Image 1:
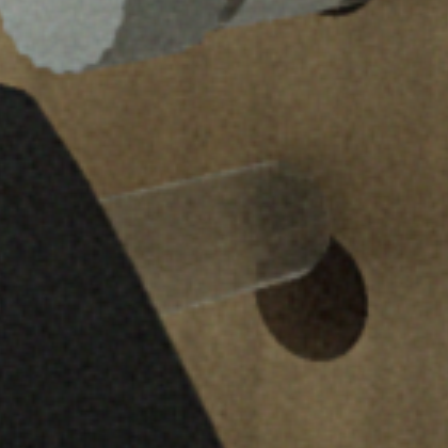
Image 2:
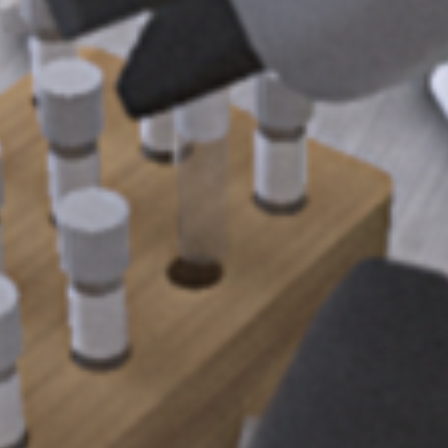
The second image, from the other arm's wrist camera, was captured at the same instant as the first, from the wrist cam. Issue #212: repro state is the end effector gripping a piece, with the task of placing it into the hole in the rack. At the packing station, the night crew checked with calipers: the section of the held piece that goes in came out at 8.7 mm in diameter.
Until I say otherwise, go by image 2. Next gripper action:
Move the piece 1 mm left and 6 mm closer to the camera. Then slide it straight in.

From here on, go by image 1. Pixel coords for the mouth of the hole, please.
[309, 294]

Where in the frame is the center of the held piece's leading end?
[286, 218]

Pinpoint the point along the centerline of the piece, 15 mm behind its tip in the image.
[153, 252]

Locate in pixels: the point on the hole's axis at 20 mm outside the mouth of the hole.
[132, 356]

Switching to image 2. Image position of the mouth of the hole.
[195, 272]

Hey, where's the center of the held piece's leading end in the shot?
[203, 250]

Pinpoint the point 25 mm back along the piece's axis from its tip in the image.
[202, 125]

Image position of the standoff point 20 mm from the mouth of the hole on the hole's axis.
[193, 174]

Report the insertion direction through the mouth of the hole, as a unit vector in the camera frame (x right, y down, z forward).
[-0.04, 0.71, 0.71]

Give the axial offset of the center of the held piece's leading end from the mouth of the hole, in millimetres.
0 mm

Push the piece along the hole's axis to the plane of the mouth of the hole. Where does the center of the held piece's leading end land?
[203, 251]

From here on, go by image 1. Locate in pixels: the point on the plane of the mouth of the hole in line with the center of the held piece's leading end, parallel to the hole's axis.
[288, 217]
